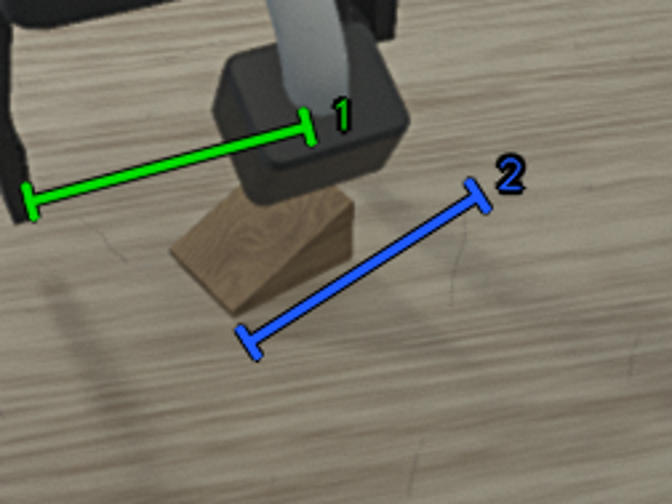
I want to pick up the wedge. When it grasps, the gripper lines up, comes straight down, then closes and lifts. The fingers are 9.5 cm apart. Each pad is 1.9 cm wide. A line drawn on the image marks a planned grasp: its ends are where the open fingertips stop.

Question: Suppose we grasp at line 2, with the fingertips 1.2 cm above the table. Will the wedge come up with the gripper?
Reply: No
